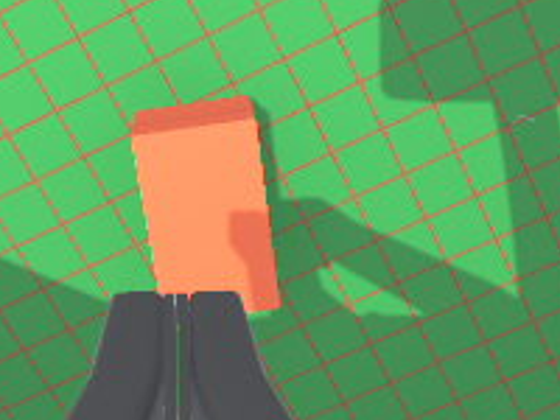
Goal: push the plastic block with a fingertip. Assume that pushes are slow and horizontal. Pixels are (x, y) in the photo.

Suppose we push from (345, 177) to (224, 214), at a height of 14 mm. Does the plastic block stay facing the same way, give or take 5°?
Yes.
